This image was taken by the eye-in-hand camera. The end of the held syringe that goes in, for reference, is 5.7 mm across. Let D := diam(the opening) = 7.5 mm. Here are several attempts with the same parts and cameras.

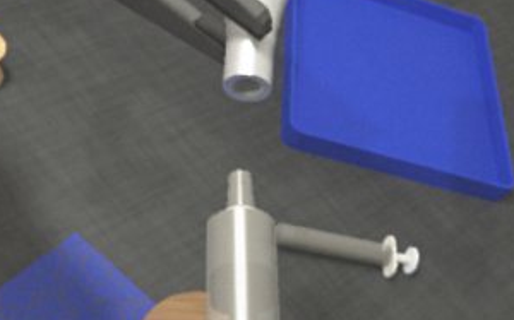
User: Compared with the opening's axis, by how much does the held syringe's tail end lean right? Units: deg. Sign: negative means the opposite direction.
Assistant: +4.9

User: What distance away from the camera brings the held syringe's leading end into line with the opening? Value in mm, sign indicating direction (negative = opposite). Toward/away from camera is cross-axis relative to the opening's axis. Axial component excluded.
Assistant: +9.7

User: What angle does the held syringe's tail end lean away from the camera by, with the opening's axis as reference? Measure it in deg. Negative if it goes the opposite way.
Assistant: -4.4
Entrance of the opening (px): [247, 87]
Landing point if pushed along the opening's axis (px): [249, 63]

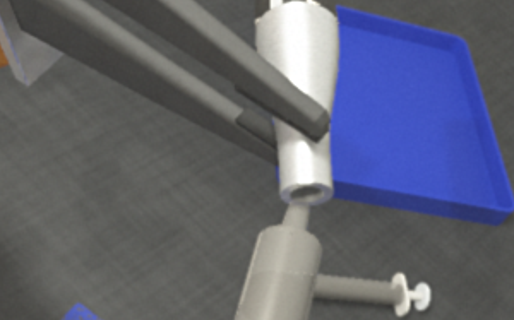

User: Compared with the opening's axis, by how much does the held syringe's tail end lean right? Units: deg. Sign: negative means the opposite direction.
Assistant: -12.9

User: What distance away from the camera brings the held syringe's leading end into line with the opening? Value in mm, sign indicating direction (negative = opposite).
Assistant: -3.2

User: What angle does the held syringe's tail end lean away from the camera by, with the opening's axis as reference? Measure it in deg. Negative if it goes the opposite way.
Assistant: -15.8
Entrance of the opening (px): [306, 194]
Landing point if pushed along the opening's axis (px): [299, 201]
